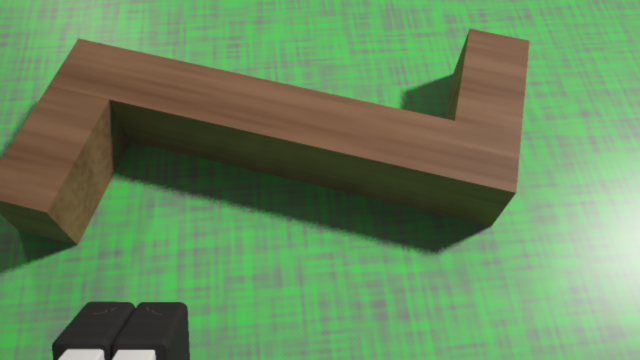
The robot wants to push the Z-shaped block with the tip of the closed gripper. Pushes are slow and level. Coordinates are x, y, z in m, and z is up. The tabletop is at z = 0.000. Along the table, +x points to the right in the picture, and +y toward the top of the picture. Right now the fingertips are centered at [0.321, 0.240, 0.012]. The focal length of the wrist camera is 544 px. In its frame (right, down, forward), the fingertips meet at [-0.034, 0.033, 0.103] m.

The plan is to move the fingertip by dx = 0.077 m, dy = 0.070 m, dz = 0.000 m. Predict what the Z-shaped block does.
It slides, and turns counterclockwise by about 30° (seen from above).
